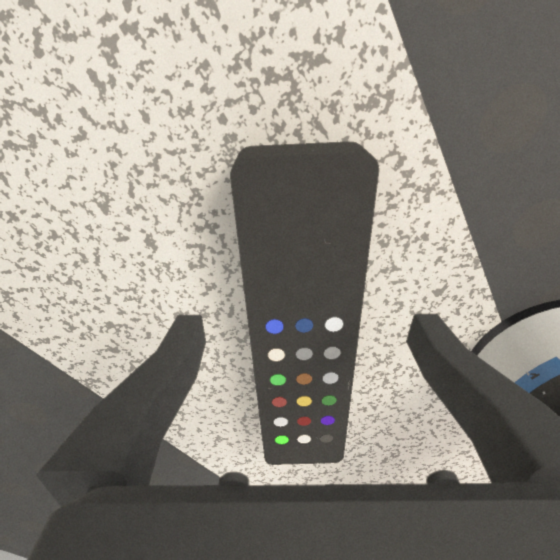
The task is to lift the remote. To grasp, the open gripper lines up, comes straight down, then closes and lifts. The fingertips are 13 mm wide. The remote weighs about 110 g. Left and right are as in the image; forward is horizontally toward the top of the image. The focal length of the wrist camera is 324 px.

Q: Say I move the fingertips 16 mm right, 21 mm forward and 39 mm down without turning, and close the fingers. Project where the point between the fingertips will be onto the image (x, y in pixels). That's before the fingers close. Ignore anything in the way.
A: [342, 222]

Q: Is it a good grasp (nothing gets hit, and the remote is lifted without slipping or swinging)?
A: No.

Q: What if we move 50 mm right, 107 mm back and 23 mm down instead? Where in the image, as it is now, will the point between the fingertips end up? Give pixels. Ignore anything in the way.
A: [382, 442]

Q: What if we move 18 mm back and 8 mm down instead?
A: [303, 350]

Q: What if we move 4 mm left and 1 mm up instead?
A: [294, 332]

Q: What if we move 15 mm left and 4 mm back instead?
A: [263, 339]

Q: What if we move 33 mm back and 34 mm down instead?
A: [298, 333]

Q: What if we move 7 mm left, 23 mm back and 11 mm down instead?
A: [285, 355]
